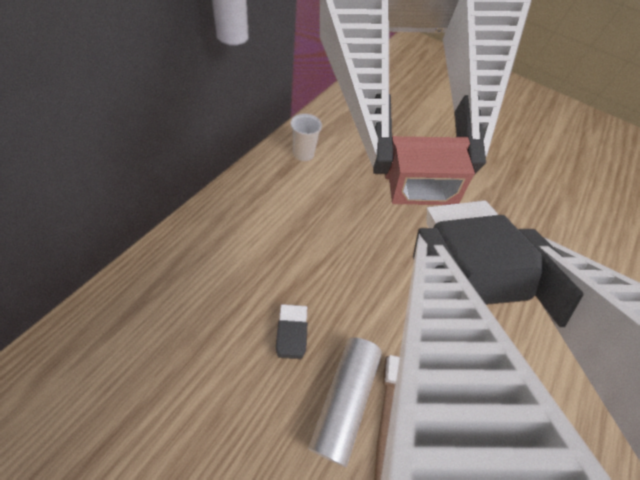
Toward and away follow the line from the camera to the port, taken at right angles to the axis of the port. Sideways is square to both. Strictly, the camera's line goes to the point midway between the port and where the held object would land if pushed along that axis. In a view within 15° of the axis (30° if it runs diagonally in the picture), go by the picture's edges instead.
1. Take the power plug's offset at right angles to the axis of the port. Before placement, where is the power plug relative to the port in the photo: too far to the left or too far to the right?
It's too far to the right.
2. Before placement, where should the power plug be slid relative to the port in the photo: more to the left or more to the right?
It should be slid more to the left.
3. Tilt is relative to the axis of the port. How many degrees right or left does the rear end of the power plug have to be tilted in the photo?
10° left.
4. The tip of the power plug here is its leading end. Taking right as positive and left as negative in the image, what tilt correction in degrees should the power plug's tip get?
10°
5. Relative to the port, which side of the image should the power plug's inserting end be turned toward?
Right
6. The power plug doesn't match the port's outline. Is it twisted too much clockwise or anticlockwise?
anticlockwise
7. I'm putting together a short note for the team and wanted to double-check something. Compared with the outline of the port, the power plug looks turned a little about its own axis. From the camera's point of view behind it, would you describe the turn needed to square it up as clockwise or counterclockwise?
Clockwise
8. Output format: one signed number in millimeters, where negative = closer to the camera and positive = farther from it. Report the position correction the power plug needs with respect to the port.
-4.4
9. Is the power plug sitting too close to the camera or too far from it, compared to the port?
Too far
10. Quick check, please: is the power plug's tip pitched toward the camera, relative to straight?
No
